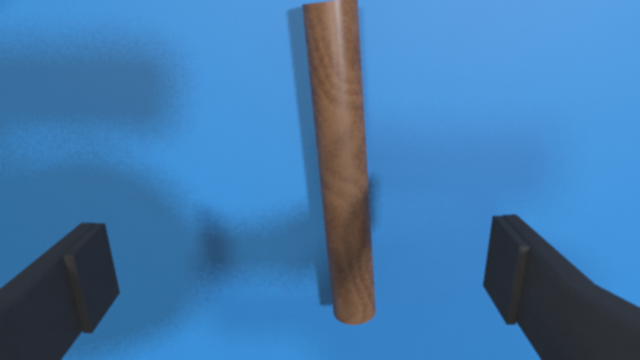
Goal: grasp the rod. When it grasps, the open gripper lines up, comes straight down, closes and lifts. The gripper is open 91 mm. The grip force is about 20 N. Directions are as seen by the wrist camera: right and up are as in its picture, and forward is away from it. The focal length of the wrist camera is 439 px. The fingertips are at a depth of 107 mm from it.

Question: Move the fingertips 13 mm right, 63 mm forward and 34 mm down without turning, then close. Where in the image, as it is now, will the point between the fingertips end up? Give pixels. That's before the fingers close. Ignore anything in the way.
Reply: (340, 315)

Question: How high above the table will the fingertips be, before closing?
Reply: 8 mm

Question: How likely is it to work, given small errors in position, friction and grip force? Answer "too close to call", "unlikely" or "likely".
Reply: likely
